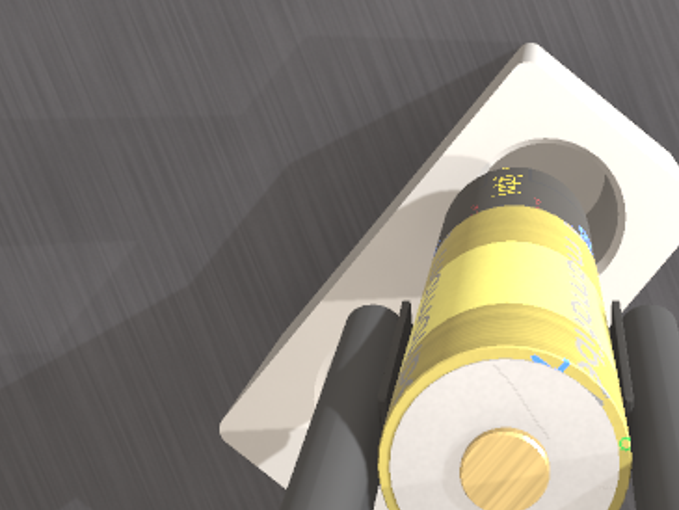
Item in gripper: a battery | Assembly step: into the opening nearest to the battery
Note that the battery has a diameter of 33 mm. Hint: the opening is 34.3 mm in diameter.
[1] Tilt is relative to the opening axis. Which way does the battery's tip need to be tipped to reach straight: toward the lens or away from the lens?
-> Away from the lens, by 3°.

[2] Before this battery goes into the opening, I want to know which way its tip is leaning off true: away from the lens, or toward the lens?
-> Toward the lens

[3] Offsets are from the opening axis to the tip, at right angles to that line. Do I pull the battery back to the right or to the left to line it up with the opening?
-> right

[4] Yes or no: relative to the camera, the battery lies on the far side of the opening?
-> Yes
